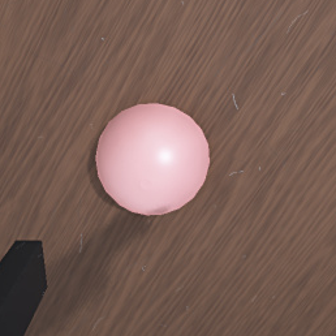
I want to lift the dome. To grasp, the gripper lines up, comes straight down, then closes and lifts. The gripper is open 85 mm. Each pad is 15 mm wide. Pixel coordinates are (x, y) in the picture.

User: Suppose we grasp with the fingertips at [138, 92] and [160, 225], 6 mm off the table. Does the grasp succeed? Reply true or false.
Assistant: true
